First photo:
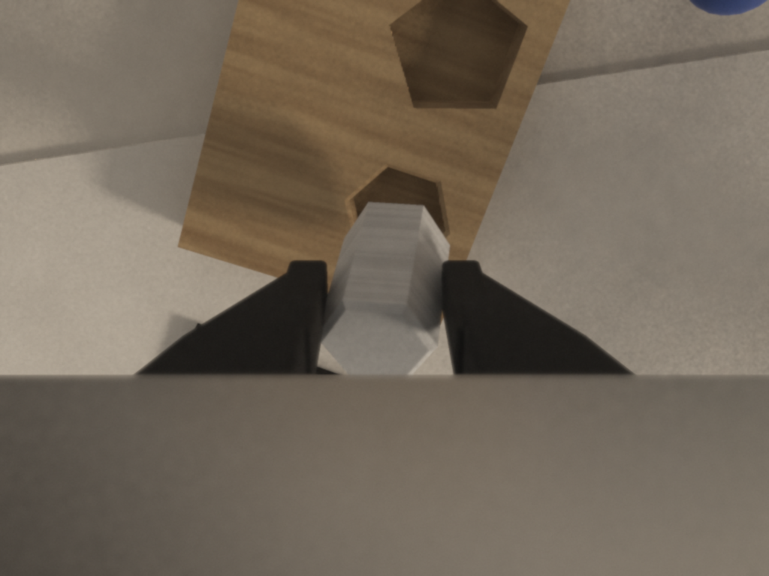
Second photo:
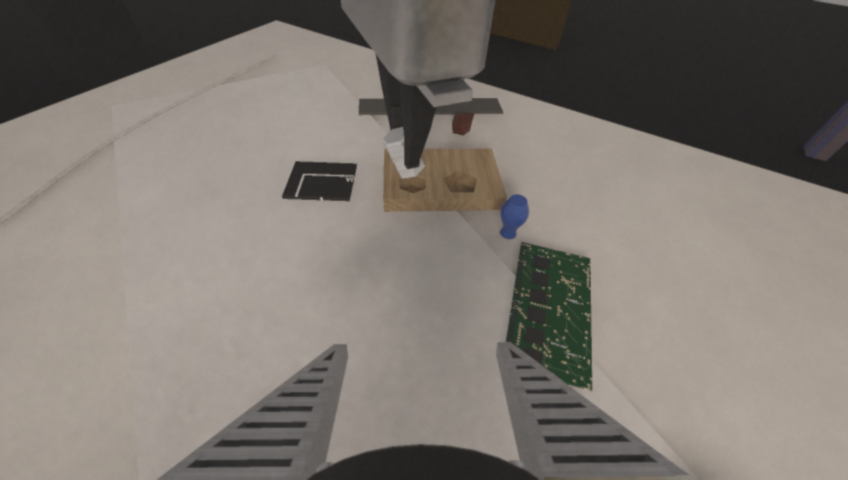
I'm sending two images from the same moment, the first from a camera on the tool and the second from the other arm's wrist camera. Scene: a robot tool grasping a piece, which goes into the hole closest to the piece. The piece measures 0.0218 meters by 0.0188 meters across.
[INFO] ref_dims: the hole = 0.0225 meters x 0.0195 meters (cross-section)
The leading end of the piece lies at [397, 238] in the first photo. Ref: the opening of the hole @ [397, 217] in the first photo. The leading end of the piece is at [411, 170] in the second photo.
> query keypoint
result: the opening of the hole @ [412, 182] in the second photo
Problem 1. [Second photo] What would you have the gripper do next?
Swing the piece's back end 21 degrees right, pivoting on its leading end. Roll it 19 degrees clockwise, as seen from its back end. Shift the piece 1 mm right. Then slide it straight in.

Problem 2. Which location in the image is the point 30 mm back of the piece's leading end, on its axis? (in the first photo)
[376, 341]

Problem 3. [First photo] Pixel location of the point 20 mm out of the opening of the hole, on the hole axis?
[399, 246]

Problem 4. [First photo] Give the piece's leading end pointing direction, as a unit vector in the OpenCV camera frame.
[0.14, -0.66, 0.74]

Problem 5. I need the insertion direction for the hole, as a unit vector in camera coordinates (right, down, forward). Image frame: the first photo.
[0.00, -0.37, 0.93]

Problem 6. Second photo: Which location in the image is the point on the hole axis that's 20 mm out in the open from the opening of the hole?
[412, 161]

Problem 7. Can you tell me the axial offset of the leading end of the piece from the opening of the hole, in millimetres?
12 mm

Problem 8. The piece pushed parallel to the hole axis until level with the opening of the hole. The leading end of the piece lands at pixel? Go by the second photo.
[411, 182]

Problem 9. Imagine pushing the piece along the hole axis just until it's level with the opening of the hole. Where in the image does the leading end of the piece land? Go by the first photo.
[396, 220]
